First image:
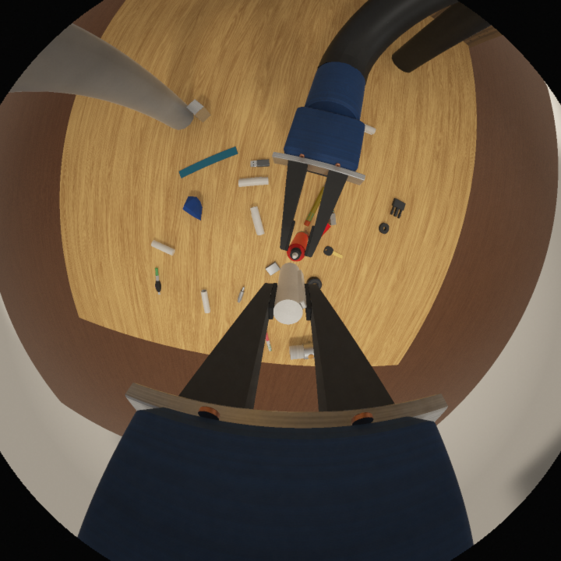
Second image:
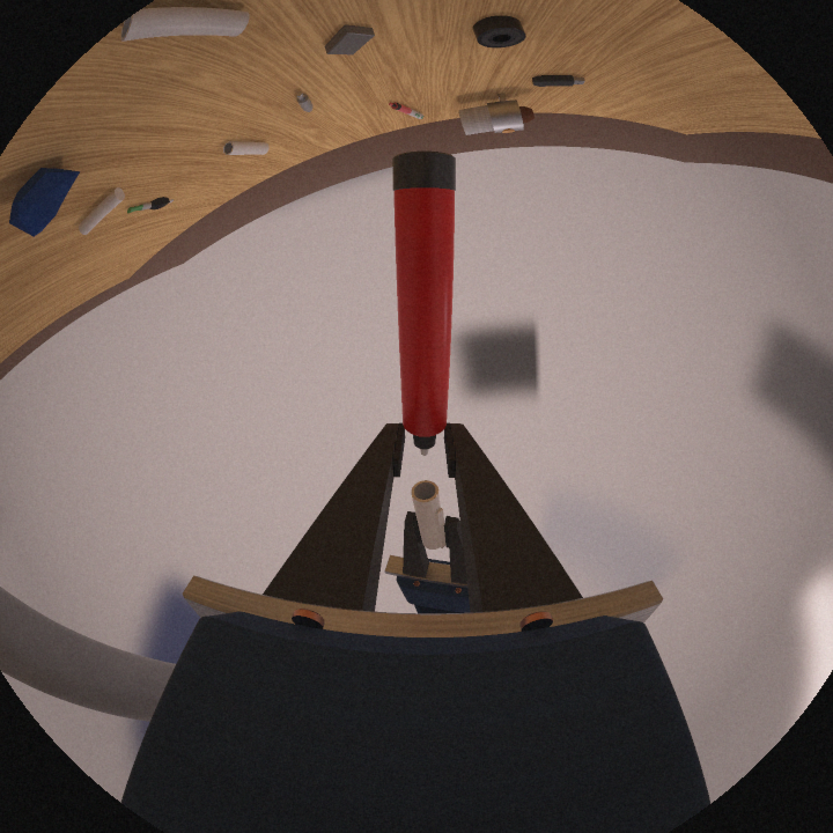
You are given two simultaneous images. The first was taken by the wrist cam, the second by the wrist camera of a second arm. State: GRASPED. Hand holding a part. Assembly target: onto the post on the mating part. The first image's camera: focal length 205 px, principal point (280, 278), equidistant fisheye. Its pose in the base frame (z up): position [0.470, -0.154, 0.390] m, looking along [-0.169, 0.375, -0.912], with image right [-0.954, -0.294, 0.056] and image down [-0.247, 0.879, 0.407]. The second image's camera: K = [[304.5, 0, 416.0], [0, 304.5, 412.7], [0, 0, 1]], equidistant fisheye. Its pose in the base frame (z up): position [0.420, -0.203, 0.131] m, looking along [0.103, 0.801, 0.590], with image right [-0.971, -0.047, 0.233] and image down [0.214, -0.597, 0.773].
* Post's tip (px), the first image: (294, 257)
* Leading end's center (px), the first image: (289, 271)
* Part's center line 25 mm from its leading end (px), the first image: (289, 286)
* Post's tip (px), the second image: (424, 453)
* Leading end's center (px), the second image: (424, 490)
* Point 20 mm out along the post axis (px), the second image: (424, 482)
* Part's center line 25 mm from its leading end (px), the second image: (429, 516)
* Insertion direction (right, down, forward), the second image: [-0.01, -0.80, -0.60]
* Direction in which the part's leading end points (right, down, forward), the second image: [-0.12, -0.78, -0.61]
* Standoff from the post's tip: 30 mm
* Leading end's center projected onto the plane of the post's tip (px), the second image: (425, 447)
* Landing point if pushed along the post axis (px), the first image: (293, 260)

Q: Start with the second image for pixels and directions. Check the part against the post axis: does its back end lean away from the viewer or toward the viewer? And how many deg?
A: 1 degree away

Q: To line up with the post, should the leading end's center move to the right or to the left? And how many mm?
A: 0 mm

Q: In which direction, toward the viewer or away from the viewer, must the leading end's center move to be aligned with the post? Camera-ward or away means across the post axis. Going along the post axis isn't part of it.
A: Toward

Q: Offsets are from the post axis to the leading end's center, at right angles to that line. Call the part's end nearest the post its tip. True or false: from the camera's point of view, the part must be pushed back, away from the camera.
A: False
